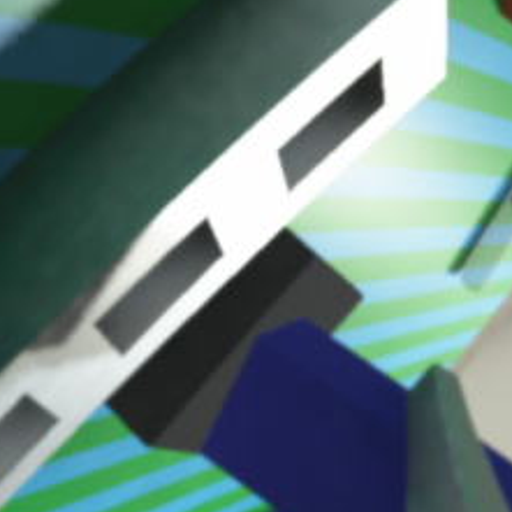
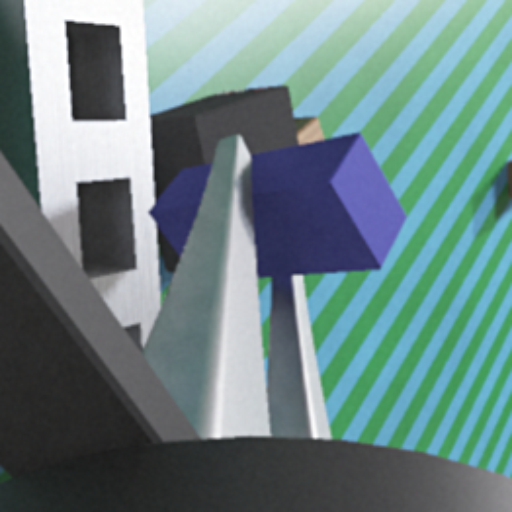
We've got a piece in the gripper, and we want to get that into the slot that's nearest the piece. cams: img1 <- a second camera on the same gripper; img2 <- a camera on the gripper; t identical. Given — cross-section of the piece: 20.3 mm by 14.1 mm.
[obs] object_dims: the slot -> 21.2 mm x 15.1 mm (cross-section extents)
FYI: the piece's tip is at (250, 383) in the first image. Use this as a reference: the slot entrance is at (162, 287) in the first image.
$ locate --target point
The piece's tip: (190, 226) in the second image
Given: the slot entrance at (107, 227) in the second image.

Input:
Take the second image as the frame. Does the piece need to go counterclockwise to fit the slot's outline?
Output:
No
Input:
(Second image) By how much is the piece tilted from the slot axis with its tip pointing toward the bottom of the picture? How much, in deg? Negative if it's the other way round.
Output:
8
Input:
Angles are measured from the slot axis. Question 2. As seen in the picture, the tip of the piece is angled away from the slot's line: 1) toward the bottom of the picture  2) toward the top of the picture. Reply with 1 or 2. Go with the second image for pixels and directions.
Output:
1
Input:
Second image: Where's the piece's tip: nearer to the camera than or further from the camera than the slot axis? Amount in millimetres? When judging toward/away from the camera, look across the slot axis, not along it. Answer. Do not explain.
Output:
9.9 mm further
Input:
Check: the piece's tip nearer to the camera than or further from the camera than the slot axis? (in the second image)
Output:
further
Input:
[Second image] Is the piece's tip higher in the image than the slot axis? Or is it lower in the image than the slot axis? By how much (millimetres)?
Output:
1.4 mm higher
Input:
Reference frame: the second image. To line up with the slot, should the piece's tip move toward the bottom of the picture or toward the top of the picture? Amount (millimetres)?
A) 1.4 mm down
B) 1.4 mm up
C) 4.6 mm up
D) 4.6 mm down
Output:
A
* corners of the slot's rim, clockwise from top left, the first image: (92, 324), (207, 212), (226, 255), (122, 358)
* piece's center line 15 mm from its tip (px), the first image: (334, 443)
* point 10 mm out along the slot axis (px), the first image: (211, 334)
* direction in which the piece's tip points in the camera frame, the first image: [-0.80, -0.57, 0.15]
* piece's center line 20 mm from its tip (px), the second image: (258, 216)
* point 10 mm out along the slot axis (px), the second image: (137, 229)
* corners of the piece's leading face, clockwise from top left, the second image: (181, 169), (229, 238), (198, 282), (146, 212)
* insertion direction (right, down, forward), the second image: [-0.76, -0.04, 0.65]
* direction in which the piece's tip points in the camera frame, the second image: [-0.74, 0.09, 0.66]
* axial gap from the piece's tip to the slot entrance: 15.7 mm
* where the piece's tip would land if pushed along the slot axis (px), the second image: (142, 223)
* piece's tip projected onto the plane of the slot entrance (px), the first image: (176, 313)
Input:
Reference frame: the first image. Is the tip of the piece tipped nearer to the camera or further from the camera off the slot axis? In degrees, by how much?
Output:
1° nearer
